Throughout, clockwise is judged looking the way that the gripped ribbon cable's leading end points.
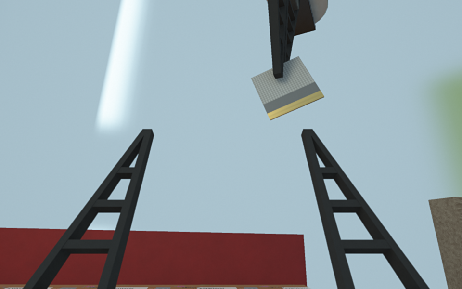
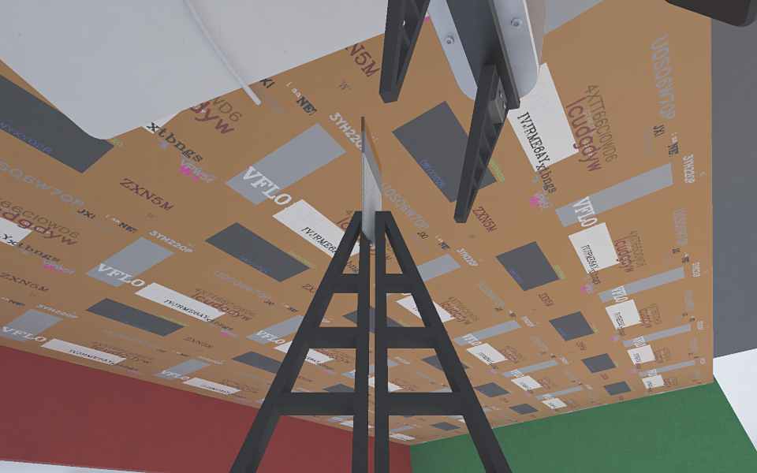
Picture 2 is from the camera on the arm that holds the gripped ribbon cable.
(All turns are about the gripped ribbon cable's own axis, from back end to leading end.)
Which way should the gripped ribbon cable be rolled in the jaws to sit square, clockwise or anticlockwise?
Clockwise
